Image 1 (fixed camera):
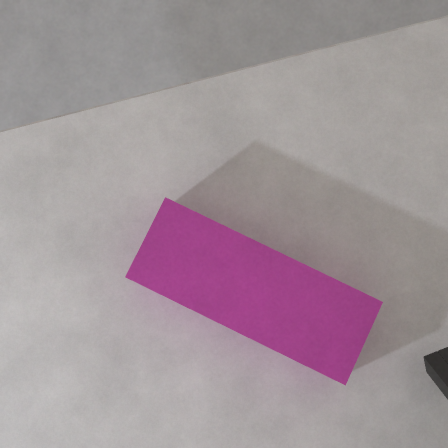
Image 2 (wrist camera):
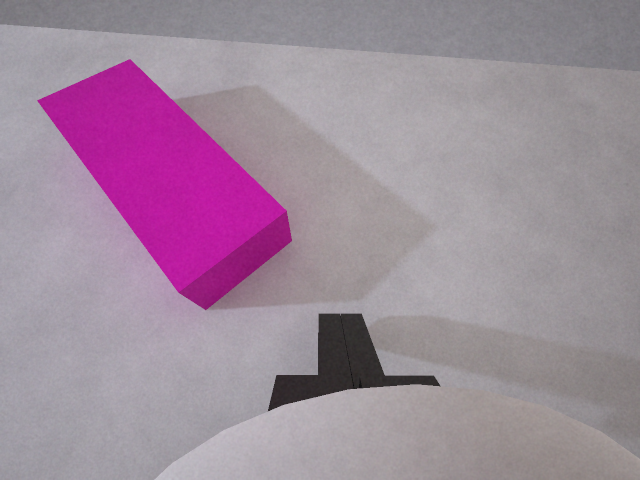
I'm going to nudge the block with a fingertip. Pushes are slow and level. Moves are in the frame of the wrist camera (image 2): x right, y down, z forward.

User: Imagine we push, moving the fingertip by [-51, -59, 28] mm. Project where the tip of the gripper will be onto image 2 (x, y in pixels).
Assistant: [243, 204]

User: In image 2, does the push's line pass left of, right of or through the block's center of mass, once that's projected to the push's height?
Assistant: Right of it

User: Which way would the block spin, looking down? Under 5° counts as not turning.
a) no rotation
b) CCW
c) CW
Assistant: b

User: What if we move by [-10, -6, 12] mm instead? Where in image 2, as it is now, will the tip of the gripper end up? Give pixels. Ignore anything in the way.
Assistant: [317, 306]

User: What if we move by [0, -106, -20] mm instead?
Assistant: [343, 65]

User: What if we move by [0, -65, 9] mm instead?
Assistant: [338, 186]
